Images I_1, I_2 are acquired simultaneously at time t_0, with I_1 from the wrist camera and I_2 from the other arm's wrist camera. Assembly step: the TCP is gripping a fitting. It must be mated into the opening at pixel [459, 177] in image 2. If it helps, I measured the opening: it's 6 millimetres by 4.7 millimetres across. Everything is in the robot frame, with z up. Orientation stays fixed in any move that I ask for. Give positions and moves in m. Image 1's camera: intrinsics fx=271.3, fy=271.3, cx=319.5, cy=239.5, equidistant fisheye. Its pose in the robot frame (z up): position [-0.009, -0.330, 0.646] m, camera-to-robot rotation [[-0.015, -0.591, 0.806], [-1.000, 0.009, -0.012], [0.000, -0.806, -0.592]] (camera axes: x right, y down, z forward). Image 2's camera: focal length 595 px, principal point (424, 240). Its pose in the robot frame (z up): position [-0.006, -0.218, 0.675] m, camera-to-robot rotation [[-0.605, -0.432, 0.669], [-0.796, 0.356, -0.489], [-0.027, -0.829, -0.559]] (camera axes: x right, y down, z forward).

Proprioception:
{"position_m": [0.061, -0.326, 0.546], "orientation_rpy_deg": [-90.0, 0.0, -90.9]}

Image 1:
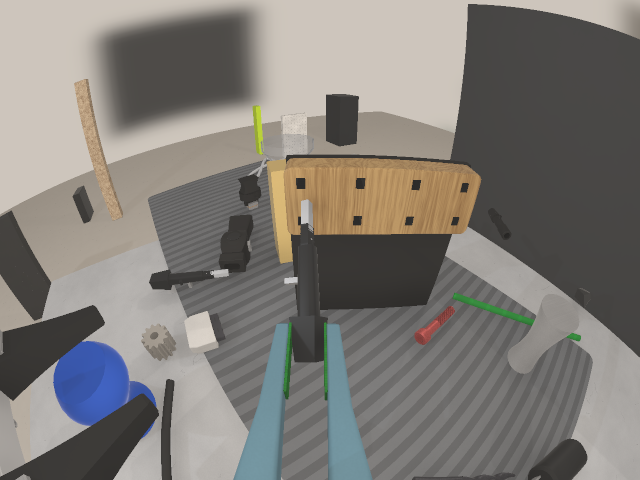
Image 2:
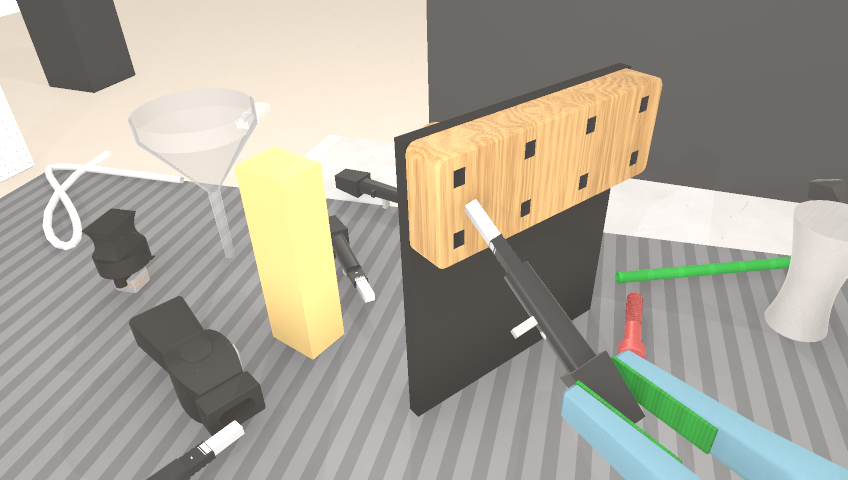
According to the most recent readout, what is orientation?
[-90.0, 0.0, -90.9]

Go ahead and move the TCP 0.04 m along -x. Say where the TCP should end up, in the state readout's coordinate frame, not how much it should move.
[0.021, -0.326, 0.546]

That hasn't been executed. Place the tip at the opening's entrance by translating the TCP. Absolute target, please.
[0.063, -0.323, 0.556]
